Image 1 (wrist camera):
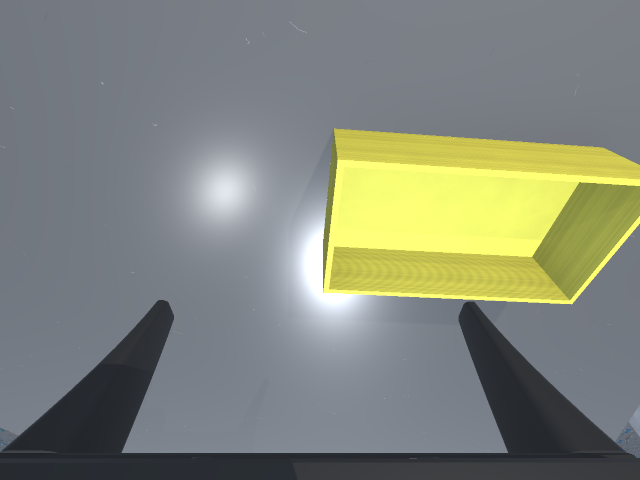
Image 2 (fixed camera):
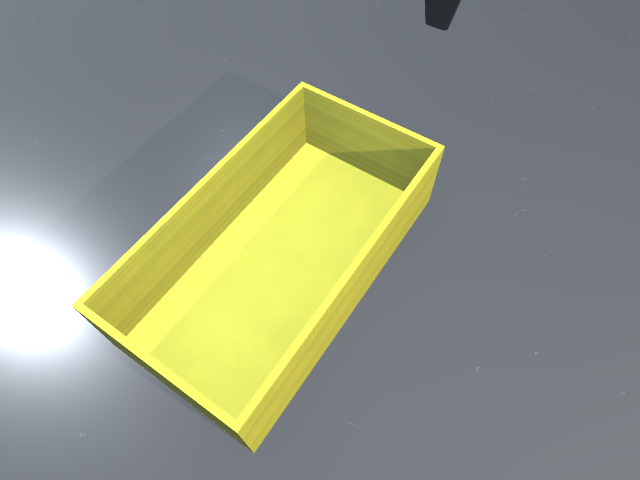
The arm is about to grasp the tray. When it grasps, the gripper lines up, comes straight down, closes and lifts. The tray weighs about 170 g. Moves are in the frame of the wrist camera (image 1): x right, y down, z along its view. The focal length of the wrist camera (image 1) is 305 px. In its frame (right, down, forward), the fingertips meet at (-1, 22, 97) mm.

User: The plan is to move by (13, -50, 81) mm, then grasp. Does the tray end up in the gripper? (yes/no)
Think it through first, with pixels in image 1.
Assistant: Open fingertips: (261, 191) and (419, 192)
Their height above the table: 59 mm
Way in: clear.
Between the pads: nothing. They close 3 mm short of it.
Answer: no
